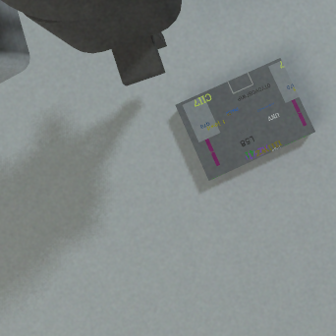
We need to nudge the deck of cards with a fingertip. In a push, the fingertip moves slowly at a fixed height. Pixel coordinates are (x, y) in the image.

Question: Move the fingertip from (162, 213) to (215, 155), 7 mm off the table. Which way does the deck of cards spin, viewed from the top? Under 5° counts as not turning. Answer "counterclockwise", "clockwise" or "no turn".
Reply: no turn
